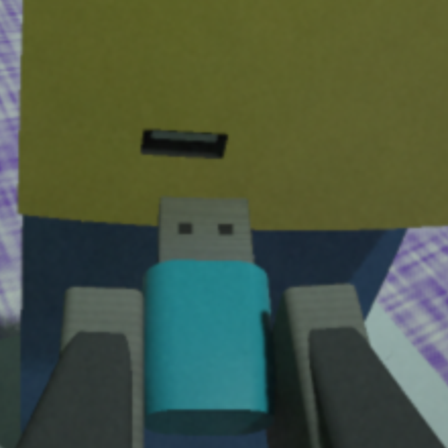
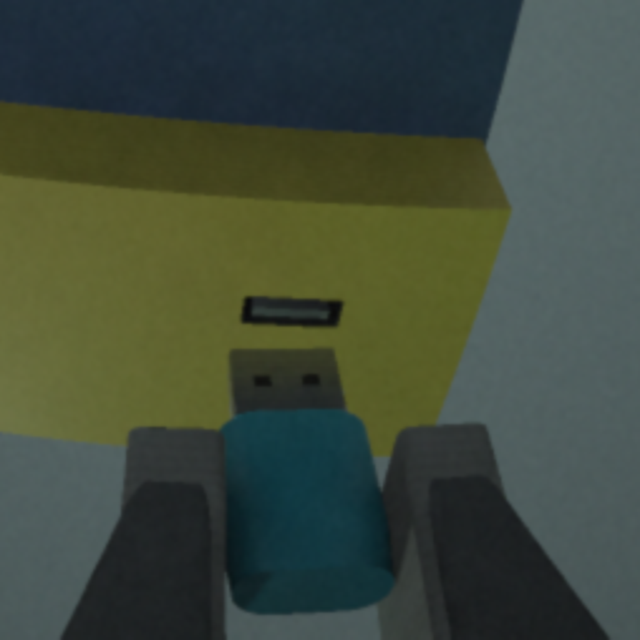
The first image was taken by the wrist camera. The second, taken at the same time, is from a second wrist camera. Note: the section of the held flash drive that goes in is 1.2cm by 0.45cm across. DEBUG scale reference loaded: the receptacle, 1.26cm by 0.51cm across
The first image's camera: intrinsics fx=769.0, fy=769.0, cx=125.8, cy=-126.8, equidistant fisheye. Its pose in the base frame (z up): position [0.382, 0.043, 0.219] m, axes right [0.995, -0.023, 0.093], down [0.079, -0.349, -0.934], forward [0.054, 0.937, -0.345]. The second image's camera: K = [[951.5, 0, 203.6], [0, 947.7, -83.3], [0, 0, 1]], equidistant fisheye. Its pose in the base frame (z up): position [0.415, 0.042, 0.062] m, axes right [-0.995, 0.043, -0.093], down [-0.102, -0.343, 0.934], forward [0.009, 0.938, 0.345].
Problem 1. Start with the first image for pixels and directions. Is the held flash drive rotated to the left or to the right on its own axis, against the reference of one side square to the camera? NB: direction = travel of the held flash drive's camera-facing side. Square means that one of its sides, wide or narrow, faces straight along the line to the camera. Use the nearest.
right
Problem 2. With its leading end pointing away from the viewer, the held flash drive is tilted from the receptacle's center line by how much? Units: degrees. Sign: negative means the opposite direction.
-5.0
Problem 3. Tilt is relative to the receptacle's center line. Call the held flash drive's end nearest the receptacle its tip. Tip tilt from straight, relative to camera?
5.0° toward the camera.
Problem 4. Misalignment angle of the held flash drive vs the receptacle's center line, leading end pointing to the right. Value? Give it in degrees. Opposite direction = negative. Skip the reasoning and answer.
2.7
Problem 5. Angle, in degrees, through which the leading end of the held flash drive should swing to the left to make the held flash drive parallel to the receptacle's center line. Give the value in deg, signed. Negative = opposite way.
2.7
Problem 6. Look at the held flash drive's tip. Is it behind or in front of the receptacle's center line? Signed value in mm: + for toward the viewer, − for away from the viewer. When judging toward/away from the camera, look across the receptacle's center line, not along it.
-2.6
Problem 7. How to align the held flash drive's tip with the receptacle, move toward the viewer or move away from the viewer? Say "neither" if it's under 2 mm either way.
toward
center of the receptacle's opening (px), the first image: [184, 144]
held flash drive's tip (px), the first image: [202, 207]
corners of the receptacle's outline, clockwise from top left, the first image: [143, 128], [228, 133], [223, 159], [139, 154]
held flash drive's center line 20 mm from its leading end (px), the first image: [206, 329]
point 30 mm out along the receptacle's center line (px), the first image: [196, 304]
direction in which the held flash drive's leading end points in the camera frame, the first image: [0.05, -0.43, 0.90]
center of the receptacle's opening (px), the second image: [291, 312]
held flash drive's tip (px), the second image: [280, 361]
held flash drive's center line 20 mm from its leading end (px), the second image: [298, 489]
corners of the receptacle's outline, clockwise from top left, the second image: [244, 295], [344, 300], [337, 328], [239, 323]
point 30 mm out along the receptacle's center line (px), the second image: [309, 506]
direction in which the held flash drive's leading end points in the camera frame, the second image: [-0.03, -0.26, 0.97]
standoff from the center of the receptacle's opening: 10.9 mm
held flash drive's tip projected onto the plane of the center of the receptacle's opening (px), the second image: [275, 299]
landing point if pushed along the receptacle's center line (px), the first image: [197, 156]
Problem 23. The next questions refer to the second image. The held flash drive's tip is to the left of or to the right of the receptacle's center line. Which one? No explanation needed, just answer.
left
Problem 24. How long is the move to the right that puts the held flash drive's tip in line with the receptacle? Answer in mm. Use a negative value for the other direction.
1.9
